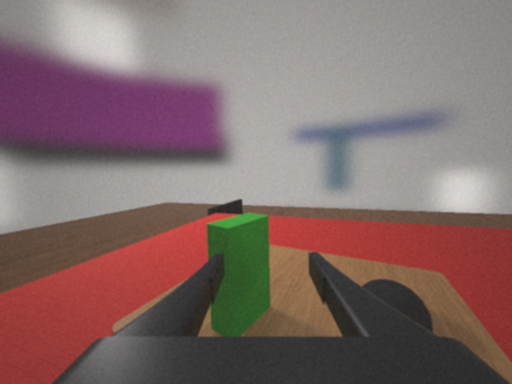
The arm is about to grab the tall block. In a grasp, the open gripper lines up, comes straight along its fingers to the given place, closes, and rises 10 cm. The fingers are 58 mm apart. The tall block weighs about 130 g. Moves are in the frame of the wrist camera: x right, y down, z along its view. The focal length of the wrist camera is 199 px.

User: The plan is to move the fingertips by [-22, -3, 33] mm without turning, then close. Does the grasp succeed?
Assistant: No

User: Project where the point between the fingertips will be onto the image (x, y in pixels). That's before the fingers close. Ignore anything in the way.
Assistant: [238, 246]
